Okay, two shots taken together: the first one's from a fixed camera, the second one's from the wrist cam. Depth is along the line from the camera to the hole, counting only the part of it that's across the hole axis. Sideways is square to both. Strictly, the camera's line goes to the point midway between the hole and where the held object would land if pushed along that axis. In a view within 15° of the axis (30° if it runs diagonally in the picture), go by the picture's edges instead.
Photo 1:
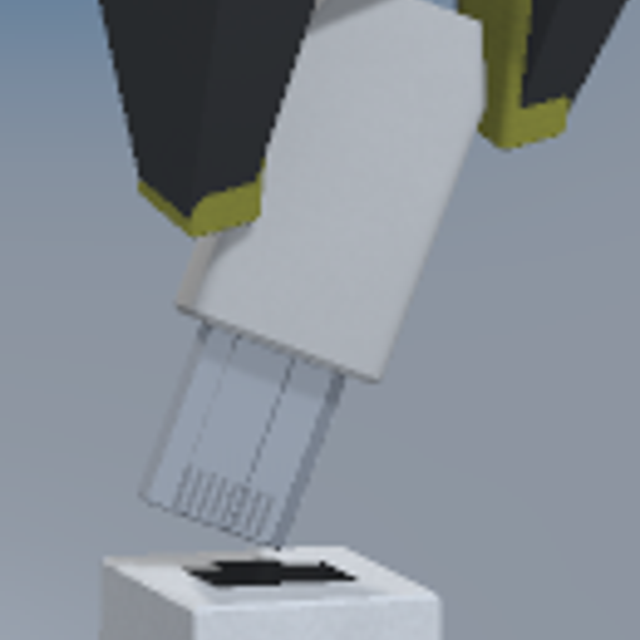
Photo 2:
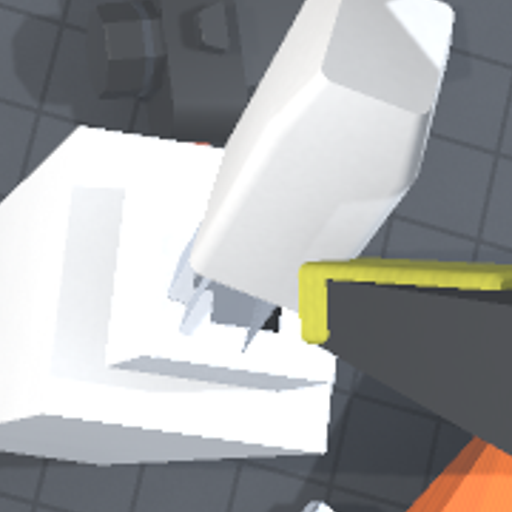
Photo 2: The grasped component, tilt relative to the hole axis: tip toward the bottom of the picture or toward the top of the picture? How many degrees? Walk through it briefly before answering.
Tip at (223, 298)
30 mm back along its center line: (323, 142)
If it were straight, that would be at (325, 260)
The difference has a component of 112.2 px toward the top of the picture
At about 11.73 px/mm, that's 112.2 / 11.73 = 9.6 mm
Its back end leans asin(9.6 / 30) = 19° that way, so its tip points toward the bottom of the picture
Final answer: down, 19°
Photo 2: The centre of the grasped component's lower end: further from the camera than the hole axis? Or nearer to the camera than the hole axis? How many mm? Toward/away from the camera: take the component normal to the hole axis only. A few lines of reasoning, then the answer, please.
Photo 2: tip at (223, 298), hole at (250, 269)
Photo 1: tip at (208, 523), hole at (270, 575)
Let g be the gap along the axis, d the offset away from photo 2's camera, and s the offset downward in photo 2
s ≈ 1.8 mm
In photo 2 it looks -3.7 mm out along the axis: 0.32 g + 0.95 d - 0.01 s = -3.7
In photo 1 it looks 3.9 mm out along the axis: 0.98 g - 0.13 d - 0.16 s = 3.9
Solving: g = 3.6 mm, d = -5.1 mm
Final answer: nearer, 5.1 mm
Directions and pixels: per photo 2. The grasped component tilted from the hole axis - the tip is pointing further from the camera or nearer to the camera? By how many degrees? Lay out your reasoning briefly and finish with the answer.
Tip at (223, 298)
30 mm back along its center line: (323, 142)
If it were straight, that would be at (325, 260)
The difference has a component of 51.4 px further from the camera
At about 11.13 px/mm, that's 51.4 / 11.13 = 4.6 mm
Its back end leans asin(4.6 / 30) = 9° that way, so its tip points nearer to the camera
Final answer: nearer, 9°
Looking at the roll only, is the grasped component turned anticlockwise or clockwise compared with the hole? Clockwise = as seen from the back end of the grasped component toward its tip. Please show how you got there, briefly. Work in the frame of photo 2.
Across its tip, its midline runs from (182, 282) to (264, 314)
Matched to the hole, that would run from (181, 292) to (265, 304)
So it's rolled about 15° clockwise
Final answer: clockwise
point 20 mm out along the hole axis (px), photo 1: (278, 328)
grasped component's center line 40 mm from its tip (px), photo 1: (384, 56)
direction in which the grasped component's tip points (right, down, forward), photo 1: [-0.35, 0.94, -0.02]
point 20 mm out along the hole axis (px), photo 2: (316, 242)
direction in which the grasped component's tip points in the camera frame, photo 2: [-0.14, 0.48, 0.87]
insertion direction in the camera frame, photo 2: [-0.12, 0.14, 0.98]
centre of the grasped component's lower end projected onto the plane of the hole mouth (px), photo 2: (213, 301)
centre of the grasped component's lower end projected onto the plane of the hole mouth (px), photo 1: (206, 568)
